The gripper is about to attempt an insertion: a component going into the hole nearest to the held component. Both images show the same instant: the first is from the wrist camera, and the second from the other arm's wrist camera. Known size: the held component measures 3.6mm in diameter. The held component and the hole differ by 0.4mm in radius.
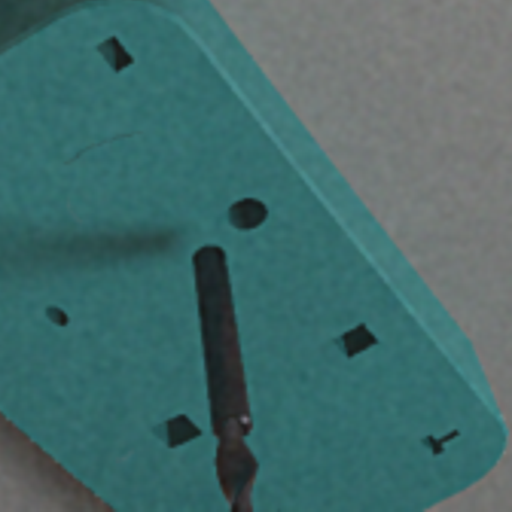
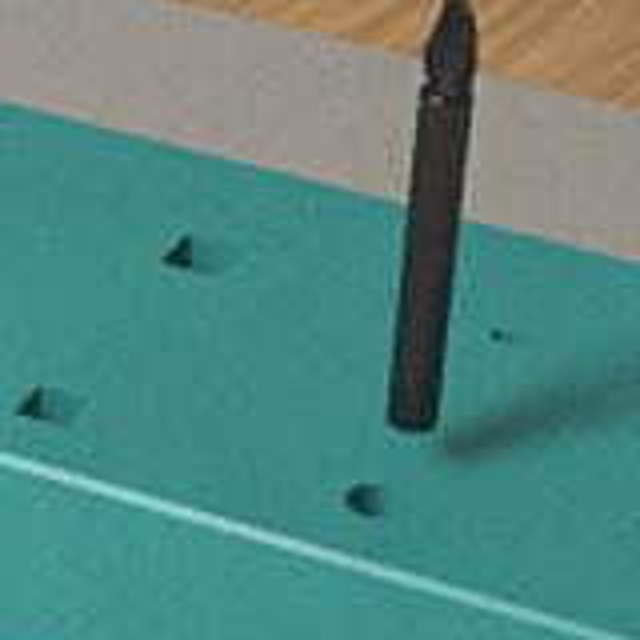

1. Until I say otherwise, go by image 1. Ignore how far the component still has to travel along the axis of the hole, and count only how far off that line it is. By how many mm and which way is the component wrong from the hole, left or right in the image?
4.8 mm left
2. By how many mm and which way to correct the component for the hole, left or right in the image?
4.8 mm right
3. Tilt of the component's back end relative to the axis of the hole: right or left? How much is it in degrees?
0.7° left
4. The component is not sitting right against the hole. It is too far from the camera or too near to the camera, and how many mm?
Too far from the camera, by 2.0 mm.
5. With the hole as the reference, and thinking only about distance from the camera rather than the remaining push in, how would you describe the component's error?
Further from the camera than the target
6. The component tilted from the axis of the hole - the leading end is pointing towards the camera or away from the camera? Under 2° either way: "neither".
neither
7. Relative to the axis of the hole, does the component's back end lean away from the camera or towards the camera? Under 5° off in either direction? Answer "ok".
ok
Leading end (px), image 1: (209, 256)
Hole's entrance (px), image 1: (247, 214)
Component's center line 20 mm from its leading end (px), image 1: (226, 385)
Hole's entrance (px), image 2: (377, 500)
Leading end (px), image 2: (411, 423)
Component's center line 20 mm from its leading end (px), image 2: (438, 167)
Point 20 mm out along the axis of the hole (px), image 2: (398, 245)
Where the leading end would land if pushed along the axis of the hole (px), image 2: (407, 465)
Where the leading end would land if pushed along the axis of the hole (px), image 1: (206, 236)
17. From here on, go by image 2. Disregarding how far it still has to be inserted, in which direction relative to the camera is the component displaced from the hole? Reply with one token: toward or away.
away
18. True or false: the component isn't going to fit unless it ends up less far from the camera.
True
